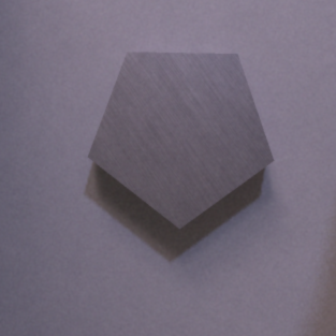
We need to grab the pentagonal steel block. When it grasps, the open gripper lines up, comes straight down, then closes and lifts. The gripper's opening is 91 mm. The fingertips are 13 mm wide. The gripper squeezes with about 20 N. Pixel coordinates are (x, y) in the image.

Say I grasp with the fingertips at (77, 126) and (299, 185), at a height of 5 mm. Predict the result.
It's held firmly, and lifts cleanly.
